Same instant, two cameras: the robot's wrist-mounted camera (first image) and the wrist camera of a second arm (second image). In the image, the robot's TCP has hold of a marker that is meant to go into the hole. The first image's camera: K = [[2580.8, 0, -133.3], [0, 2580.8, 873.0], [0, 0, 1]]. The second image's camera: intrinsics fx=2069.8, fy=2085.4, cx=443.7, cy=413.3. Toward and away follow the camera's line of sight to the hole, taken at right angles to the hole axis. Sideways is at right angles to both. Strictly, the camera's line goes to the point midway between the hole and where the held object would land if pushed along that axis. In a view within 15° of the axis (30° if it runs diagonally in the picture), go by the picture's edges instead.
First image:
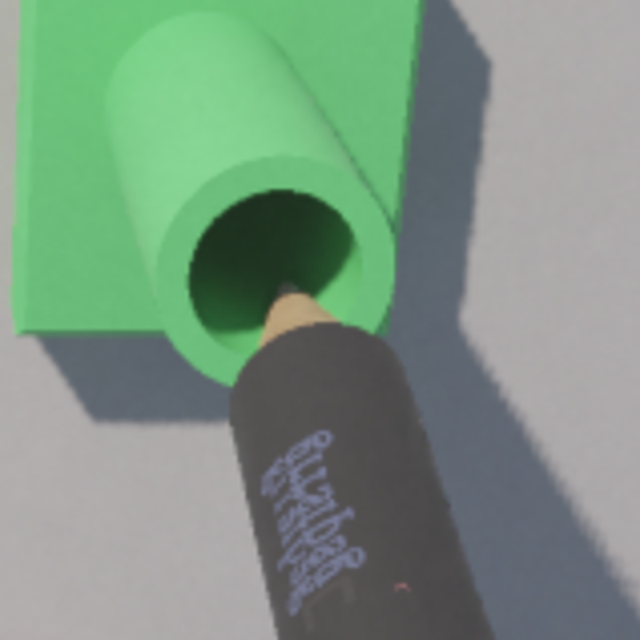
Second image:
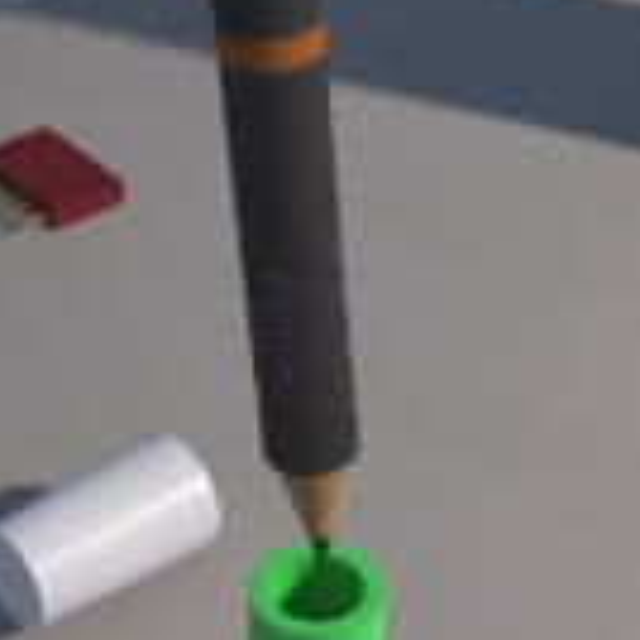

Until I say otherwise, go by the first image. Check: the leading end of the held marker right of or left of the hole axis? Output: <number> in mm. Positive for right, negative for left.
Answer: 0.4
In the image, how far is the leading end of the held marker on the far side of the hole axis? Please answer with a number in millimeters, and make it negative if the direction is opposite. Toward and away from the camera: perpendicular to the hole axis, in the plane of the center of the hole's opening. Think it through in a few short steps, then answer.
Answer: The first image: leading end at (287, 290), hole at (274, 275)
The second image: leading end at (322, 557), hole at (316, 587)
Let g be the gap along the axis, d the offset away from the first image's camera, and s the offset to the right in the first image
s ≈ 0.4 mm
In the first image it looks 1.5 mm out along the axis: 0.33 g + 0.94 d = 1.5
In the second image it looks 4.4 mm out along the axis: 0.73 g + 0.19 d - 0.66 s = 4.4
Solving: g = 6.6 mm, d = -0.7 mm
Answer: -0.7
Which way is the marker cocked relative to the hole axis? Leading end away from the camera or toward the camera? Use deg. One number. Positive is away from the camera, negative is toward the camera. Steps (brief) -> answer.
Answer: If it were straight, the marker would be seen about 20° from end-on
It's seen about 28° from end-on
Its back end leans 28 - 20 = 8° away from the camera, so its leading end points toward the camera
Answer: -8
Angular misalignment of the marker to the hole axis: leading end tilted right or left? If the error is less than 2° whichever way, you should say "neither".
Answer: Right
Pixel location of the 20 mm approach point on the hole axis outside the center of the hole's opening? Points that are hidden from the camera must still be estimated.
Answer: (310, 355)
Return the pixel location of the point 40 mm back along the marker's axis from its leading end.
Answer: (362, 561)
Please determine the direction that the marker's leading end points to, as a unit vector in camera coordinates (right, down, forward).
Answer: [0.00, -0.64, 0.77]
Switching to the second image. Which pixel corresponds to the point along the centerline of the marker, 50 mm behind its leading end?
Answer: (290, 244)
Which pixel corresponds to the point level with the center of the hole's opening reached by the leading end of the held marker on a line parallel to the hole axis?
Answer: (320, 590)
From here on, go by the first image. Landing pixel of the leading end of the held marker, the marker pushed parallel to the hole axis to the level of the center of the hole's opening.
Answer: (275, 265)
